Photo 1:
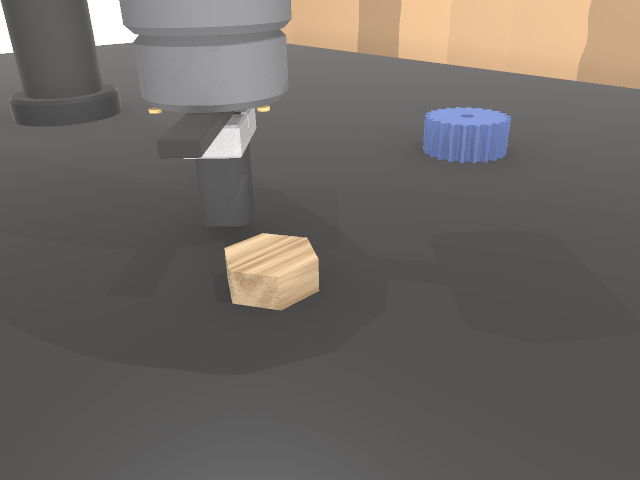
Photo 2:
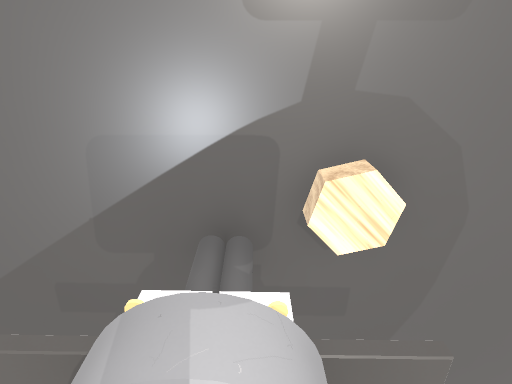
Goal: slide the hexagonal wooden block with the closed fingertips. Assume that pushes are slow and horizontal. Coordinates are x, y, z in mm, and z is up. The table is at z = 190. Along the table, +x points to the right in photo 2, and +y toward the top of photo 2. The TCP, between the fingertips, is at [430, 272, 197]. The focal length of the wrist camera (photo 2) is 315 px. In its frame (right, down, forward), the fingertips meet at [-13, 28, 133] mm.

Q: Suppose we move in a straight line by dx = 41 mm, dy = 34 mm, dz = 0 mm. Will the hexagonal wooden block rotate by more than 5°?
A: Yes

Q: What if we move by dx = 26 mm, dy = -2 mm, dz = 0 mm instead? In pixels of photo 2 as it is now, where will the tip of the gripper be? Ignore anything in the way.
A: [286, 261]
